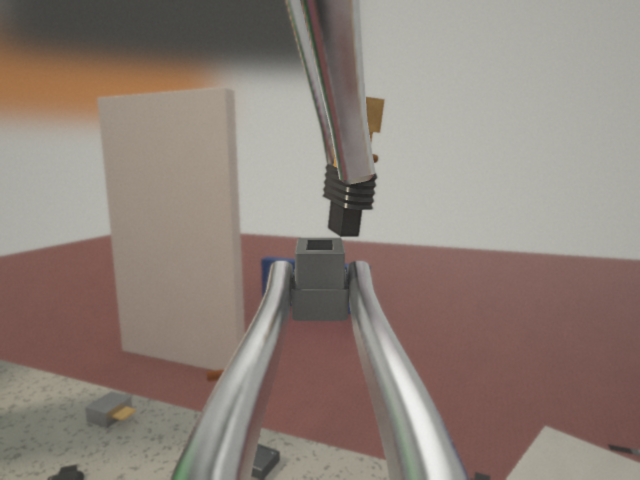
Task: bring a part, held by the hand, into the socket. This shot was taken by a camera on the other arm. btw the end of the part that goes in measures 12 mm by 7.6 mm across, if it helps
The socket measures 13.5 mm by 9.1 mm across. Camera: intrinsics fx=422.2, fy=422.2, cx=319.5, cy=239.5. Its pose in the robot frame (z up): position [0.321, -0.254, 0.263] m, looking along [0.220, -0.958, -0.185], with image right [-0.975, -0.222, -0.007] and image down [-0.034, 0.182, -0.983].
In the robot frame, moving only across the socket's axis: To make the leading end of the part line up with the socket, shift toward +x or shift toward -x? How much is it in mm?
+x, 6.5 mm
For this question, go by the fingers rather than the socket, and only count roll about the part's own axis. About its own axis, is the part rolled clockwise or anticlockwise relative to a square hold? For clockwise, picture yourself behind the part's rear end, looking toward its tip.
Anticlockwise
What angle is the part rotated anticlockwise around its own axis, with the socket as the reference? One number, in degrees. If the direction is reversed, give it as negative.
22
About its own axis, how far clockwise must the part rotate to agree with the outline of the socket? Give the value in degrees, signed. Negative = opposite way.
22
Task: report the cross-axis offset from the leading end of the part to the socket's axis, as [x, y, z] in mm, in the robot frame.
[6.5, 9.8, -0.5]
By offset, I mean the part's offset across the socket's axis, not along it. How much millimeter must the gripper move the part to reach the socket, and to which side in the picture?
8.3 mm to the left
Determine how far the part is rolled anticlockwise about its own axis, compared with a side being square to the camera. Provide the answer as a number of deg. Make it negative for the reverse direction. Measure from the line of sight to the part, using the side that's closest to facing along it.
27
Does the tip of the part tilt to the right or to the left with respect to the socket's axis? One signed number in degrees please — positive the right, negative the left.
-6
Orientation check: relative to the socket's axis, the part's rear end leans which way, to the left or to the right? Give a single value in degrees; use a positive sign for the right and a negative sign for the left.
6
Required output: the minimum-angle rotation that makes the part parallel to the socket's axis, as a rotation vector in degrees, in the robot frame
[-1, 6, 0]
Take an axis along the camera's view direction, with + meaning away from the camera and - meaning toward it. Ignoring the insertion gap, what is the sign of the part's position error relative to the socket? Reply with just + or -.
+
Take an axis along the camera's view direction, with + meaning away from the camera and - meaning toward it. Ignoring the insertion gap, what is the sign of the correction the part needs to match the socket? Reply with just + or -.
-
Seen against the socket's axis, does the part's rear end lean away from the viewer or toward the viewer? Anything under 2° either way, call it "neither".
neither
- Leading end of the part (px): (342, 232)
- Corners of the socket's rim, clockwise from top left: (307, 239), (332, 239), (333, 249), (306, 249)
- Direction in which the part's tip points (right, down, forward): [-0.10, 0.96, 0.26]
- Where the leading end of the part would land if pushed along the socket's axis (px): (342, 238)
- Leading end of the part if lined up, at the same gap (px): (319, 238)
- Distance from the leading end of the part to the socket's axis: 11.8 mm
